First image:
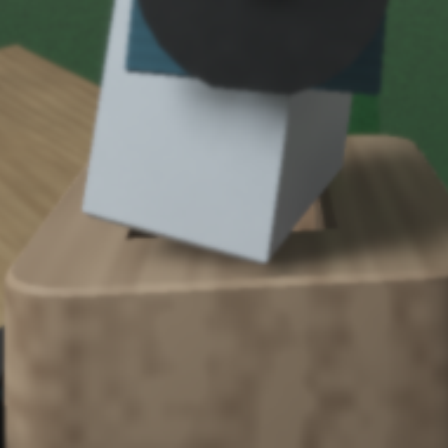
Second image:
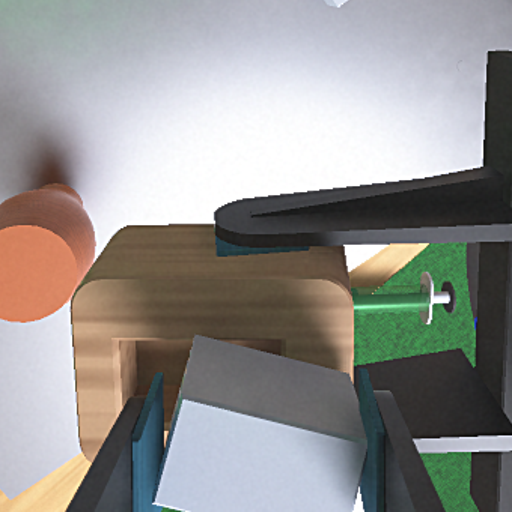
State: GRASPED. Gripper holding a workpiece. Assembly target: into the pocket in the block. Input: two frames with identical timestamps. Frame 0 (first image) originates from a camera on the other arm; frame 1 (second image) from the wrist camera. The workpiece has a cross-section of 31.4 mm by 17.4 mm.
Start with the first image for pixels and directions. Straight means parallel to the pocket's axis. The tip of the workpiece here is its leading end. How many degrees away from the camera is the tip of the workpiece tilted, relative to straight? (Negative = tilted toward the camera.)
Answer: 5°
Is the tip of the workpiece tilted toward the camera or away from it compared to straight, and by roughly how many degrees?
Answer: Away from the camera, 5°
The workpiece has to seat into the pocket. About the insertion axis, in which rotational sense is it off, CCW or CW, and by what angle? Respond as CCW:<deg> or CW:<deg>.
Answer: CW:16
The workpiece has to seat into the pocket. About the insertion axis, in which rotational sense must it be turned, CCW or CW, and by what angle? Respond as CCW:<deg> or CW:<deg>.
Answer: CCW:16
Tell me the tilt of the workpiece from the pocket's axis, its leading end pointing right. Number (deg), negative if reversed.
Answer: -11
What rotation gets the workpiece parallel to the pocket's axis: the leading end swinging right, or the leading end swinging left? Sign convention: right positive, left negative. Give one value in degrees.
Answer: 11
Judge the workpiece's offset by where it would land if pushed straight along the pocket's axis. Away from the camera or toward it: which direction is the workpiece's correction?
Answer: Away from the camera.
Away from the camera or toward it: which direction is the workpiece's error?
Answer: Toward the camera.
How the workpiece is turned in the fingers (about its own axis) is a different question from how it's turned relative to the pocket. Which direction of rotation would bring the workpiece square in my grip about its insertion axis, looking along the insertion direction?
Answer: Counterclockwise
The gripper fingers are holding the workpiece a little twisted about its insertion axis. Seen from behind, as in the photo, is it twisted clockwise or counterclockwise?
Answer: Clockwise
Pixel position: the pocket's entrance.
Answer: (236, 187)
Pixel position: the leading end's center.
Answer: (226, 191)
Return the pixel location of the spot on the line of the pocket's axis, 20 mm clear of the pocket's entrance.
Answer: (228, 6)
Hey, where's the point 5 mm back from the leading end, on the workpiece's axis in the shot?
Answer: (234, 141)
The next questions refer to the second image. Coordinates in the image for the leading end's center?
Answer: (260, 396)
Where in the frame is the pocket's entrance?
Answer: (200, 385)
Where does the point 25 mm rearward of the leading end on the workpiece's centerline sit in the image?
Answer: (262, 471)
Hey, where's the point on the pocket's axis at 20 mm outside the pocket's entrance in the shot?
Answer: (181, 461)
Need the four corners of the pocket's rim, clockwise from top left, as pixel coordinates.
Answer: (117, 343), (280, 343), (281, 426), (121, 426)
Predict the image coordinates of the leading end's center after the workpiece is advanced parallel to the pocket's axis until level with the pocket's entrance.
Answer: (261, 387)
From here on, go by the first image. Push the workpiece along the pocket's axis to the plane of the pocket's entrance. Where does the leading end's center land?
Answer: (227, 219)
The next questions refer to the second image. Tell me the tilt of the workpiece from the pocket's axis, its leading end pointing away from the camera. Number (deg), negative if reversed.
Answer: 12
